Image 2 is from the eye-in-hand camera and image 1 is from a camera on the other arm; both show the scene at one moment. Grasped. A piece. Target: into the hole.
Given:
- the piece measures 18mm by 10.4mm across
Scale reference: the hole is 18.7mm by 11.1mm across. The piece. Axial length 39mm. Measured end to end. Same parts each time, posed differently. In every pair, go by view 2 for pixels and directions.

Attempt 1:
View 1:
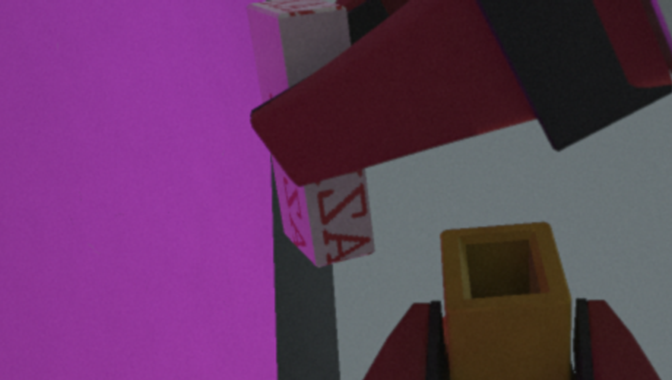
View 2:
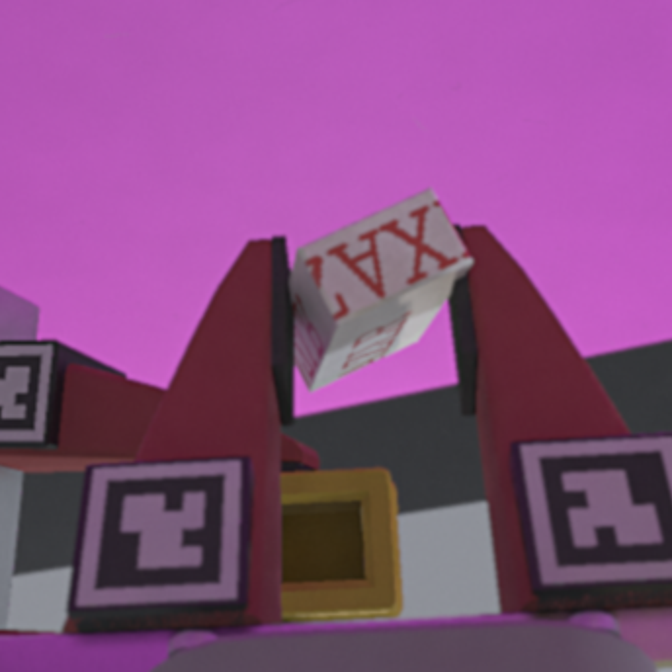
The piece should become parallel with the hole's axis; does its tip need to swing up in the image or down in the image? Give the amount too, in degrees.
0 deg

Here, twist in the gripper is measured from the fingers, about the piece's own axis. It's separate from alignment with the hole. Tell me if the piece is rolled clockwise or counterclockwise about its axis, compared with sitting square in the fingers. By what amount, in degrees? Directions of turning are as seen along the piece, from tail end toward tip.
24 deg counterclockwise

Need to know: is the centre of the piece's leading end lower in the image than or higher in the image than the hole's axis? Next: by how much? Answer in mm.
29.6 mm higher
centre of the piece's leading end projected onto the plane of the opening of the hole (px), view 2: (347, 338)
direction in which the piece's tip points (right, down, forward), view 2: [-0.08, 0.30, 0.95]

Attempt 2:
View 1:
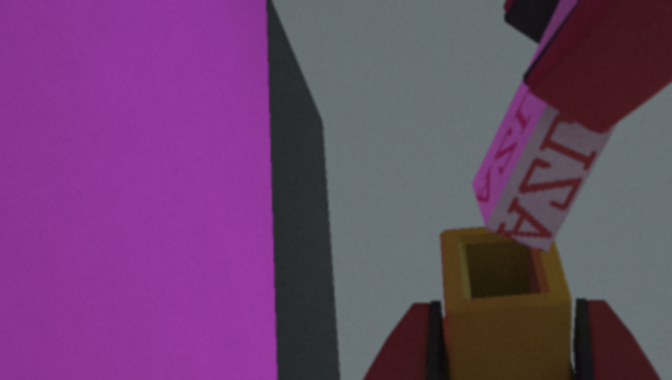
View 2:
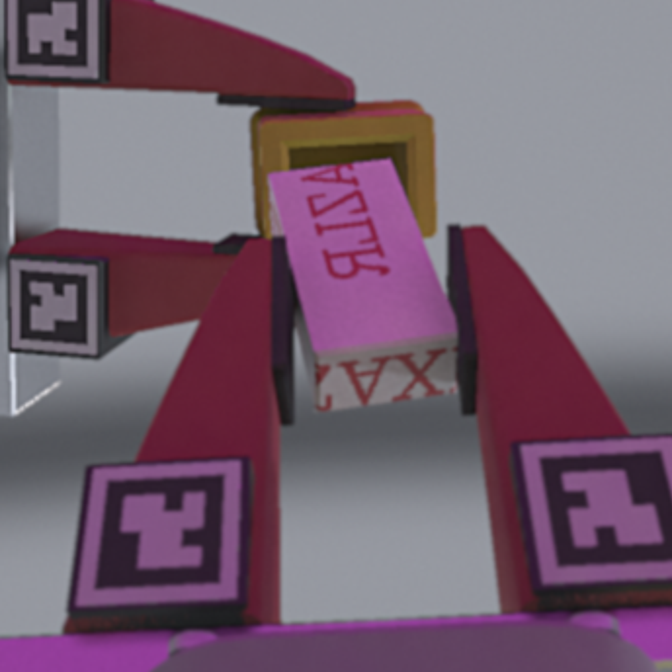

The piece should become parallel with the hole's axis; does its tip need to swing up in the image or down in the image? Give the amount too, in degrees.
29 deg down

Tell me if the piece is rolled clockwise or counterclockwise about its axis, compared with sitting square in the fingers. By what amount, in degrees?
3 deg clockwise

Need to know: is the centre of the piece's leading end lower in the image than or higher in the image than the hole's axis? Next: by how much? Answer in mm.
1.0 mm lower
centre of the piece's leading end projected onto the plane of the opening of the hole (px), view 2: (324, 187)
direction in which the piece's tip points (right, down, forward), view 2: [-0.17, -0.62, 0.77]

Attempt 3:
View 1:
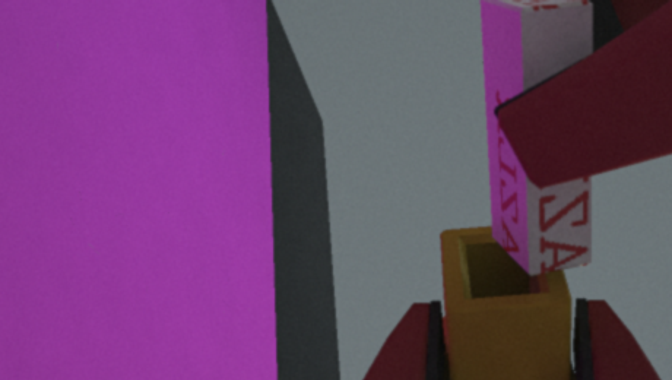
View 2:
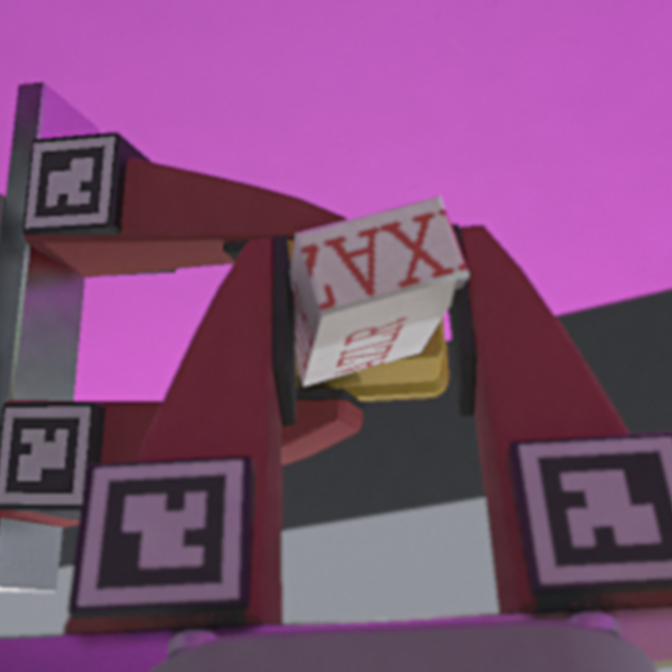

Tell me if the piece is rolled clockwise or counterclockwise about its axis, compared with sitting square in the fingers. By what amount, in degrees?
14 deg counterclockwise

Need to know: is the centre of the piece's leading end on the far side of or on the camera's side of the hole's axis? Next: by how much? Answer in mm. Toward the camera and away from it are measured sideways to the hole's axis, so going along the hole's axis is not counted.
6.4 mm to the camera's side
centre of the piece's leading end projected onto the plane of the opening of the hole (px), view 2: (351, 339)
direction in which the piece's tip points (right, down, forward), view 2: [-0.06, 0.30, 0.95]

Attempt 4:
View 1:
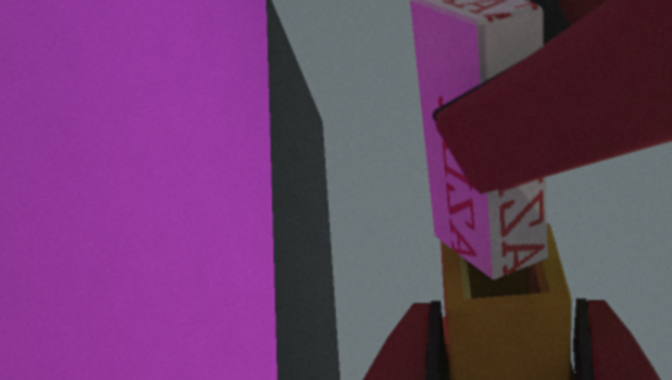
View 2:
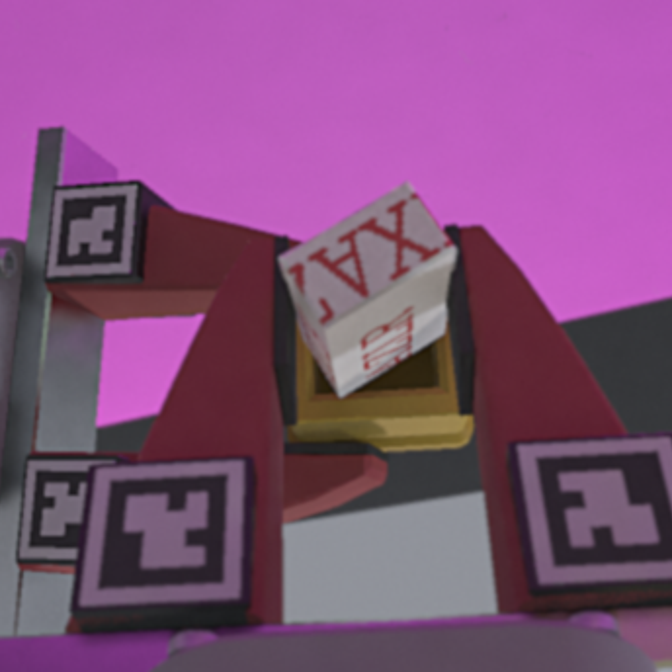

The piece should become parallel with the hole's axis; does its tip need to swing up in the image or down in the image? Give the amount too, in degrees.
1 deg up

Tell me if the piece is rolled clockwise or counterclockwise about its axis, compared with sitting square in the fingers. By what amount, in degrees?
29 deg counterclockwise

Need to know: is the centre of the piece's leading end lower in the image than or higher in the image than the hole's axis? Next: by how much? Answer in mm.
1.8 mm higher
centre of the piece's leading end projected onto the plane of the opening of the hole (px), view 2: (373, 341)
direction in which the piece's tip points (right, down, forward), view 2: [0.08, 0.30, 0.95]

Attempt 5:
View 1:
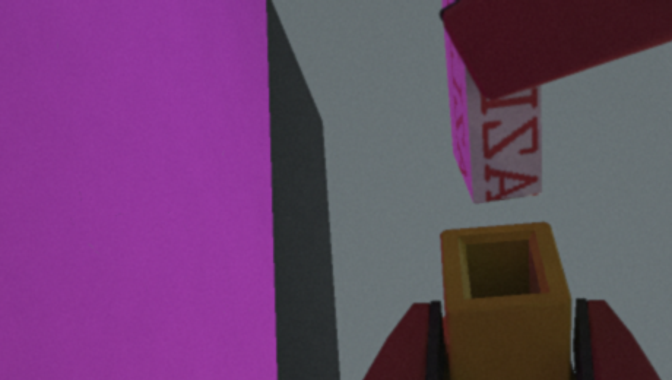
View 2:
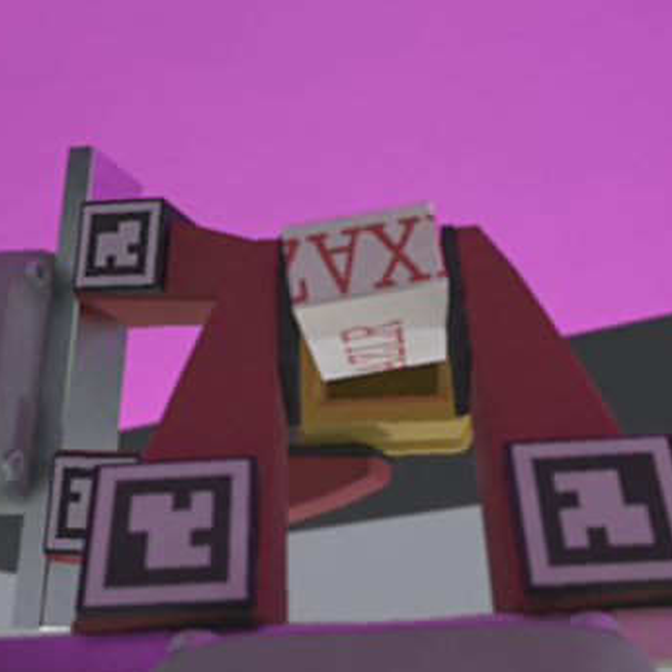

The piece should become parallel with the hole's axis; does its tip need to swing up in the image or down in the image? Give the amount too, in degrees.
0 deg

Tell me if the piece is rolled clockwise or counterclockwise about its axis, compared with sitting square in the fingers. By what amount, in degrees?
6 deg counterclockwise

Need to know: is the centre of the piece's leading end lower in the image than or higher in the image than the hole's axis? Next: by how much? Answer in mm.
0.3 mm higher
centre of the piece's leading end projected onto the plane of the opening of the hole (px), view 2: (380, 360)
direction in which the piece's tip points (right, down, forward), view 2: [0.11, 0.30, 0.95]

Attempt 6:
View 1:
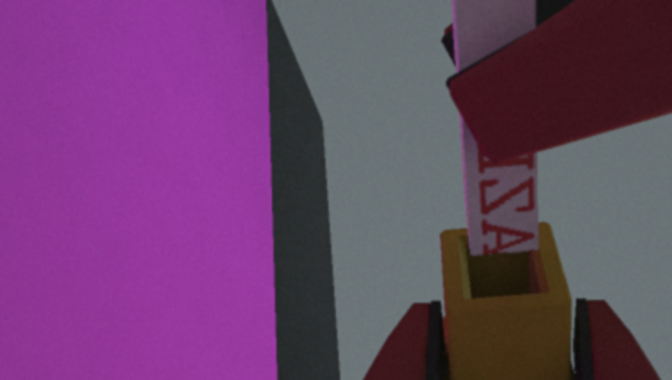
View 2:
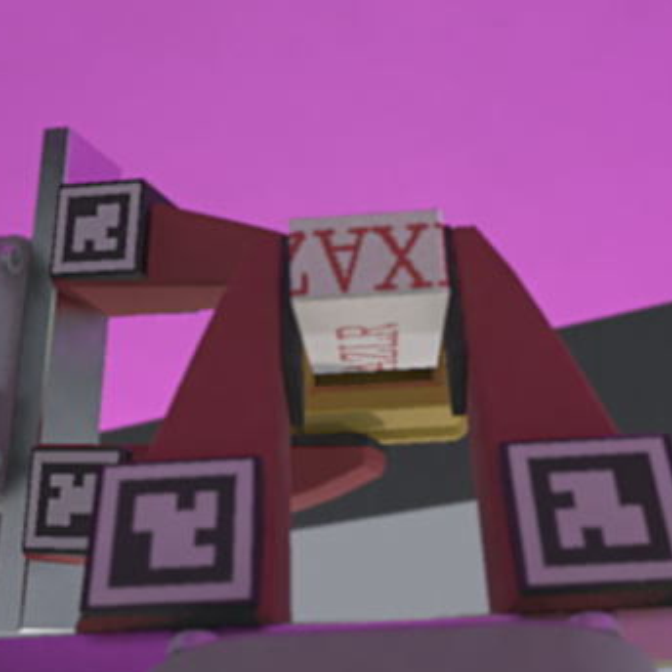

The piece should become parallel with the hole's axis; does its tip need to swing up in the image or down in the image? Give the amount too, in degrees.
0 deg

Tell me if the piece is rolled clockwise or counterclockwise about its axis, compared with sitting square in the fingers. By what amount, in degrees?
0 deg

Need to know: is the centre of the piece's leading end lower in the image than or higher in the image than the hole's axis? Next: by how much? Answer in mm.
0.0 mm
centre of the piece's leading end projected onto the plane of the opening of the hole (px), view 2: (373, 346)
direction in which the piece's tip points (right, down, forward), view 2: [0.07, 0.29, 0.95]
